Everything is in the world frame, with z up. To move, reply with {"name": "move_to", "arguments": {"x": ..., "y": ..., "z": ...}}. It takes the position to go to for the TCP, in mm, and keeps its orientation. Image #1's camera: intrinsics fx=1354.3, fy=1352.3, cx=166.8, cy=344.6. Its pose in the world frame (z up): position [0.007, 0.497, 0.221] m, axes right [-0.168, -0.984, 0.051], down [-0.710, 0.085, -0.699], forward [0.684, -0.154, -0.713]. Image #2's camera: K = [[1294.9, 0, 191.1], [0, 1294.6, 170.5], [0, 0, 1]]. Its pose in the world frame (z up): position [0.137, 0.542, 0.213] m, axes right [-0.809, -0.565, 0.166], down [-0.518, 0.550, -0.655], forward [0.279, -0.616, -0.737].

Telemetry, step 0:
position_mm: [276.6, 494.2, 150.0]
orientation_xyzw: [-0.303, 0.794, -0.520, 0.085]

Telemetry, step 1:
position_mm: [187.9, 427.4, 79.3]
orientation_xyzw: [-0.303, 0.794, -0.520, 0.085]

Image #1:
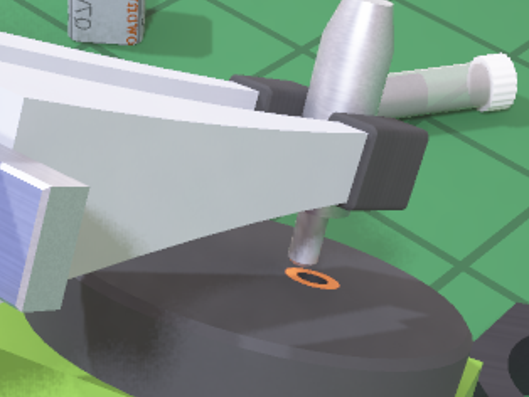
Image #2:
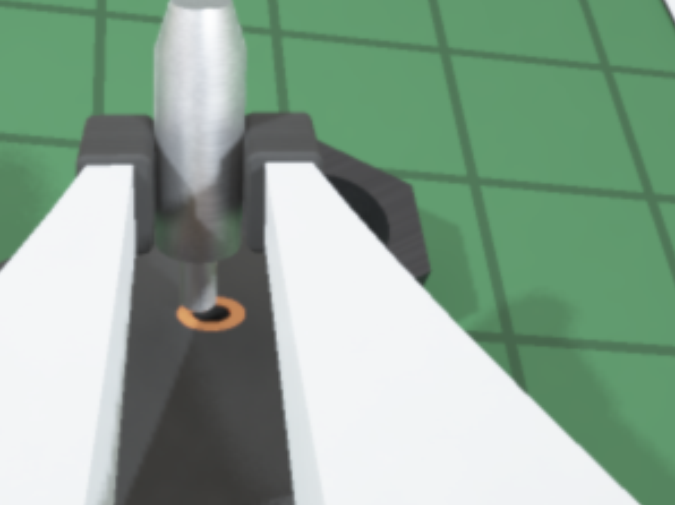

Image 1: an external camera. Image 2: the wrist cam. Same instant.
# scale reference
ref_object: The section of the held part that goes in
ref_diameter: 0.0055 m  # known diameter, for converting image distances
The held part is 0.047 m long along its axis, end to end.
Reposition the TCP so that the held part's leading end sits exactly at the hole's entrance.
{"name": "move_to", "arguments": {"x": 186.2, "y": 425.5, "z": 76.8}}

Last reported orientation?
[-0.303, 0.794, -0.520, 0.085]
